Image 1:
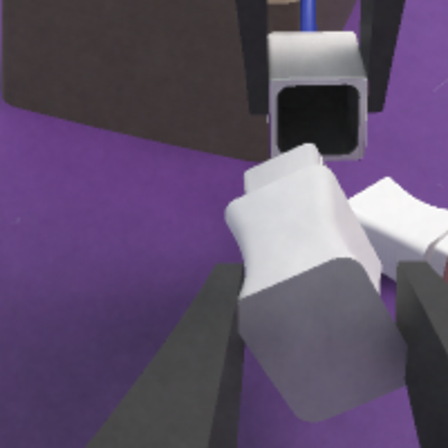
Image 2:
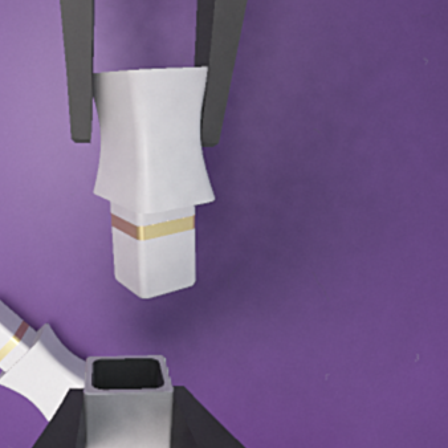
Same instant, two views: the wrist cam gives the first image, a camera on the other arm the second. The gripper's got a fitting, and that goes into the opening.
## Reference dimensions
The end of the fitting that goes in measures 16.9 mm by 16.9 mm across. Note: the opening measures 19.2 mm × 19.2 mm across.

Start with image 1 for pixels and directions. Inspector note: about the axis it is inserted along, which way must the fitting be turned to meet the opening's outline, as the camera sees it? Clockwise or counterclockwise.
clockwise
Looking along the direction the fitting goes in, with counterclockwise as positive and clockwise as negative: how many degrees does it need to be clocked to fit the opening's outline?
-25°
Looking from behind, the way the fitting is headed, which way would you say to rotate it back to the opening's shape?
Clockwise.
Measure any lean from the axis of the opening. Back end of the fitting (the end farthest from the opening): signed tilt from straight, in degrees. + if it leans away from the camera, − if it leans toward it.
-7°
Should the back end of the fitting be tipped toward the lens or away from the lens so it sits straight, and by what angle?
Away from the lens, 7°
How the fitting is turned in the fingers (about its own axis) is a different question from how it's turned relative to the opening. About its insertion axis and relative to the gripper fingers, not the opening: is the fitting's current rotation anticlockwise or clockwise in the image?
anticlockwise
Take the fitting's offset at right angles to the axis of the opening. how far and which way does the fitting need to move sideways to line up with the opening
7.3 mm right
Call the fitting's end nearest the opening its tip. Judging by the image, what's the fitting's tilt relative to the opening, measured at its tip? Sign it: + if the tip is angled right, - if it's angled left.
-4°
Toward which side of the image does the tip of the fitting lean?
Left
